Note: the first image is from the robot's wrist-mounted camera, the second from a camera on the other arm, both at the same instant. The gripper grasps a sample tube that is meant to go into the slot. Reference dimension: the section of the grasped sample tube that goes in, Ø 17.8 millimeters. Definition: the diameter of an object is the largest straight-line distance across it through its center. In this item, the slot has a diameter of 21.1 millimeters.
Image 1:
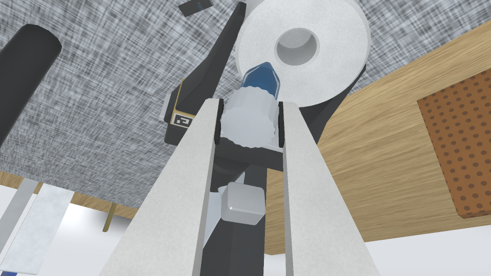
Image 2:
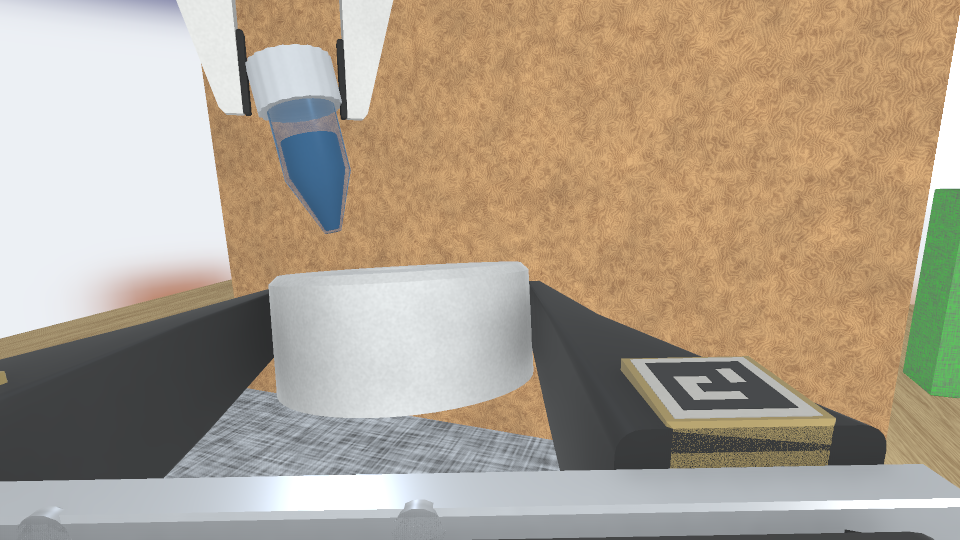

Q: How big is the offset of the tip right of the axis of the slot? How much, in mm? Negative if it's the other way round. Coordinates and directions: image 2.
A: -15.2
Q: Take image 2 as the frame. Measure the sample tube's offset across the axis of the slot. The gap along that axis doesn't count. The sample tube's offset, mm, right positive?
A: -15.2 mm
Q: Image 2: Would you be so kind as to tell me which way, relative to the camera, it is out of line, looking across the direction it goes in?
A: Toward the camera
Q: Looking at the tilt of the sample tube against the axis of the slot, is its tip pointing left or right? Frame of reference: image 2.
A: Right
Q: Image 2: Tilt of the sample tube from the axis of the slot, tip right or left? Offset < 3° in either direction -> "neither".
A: Right
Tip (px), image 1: (267, 65)
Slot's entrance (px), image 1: (296, 49)
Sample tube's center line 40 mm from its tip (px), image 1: (250, 116)
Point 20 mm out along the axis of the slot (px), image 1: (300, 71)
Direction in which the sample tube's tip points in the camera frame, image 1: [0.21, -0.70, 0.68]
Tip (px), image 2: (333, 232)
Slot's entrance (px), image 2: (389, 268)
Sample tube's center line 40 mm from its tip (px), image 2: (296, 89)
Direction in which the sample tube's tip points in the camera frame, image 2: [0.22, 0.97, 0.10]
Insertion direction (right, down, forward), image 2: [0.05, 1.00, 0.05]
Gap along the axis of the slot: 11.3 mm
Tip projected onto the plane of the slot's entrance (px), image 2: (336, 272)
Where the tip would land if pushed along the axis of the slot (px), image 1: (266, 54)
